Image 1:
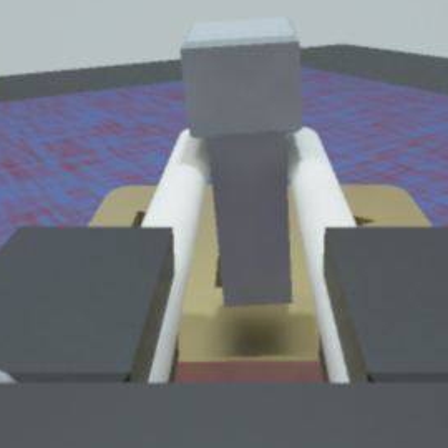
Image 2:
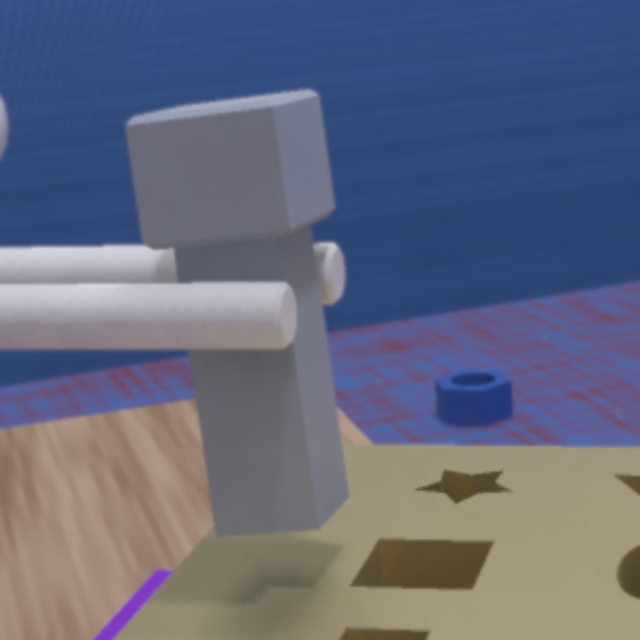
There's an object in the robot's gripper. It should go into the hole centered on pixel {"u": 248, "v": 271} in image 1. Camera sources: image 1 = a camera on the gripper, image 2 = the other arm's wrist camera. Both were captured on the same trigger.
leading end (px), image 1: x=257, y=284
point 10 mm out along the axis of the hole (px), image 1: x=248, y=238
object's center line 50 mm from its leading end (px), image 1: x=243, y=82
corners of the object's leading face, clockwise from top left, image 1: x=226, y=267, x=287, y=264, x=292, y=303, x=223, y=307
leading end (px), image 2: x=284, y=516
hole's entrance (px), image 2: x=423, y=563
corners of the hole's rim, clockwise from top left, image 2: x=379, y=538, x=494, y=541, x=472, y=590, x=349, y=586
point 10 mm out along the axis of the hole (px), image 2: x=419, y=497
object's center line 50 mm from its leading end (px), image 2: x=235, y=178
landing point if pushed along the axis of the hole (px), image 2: x=288, y=565
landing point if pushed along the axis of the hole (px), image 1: x=257, y=312
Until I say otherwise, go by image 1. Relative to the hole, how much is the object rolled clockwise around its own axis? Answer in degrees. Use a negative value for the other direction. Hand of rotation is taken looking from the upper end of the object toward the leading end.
0.7
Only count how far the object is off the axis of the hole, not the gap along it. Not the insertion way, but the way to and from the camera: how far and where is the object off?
20 mm too close to the camera
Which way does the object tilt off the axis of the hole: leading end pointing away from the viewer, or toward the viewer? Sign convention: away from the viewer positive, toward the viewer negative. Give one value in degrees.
5.1
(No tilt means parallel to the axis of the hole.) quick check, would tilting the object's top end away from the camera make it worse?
no
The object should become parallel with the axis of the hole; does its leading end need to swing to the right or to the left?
left
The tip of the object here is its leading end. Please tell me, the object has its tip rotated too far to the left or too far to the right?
Too far to the right.
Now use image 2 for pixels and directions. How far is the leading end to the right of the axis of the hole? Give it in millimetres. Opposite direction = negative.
-20
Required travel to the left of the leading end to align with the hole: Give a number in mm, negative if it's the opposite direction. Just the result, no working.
-20
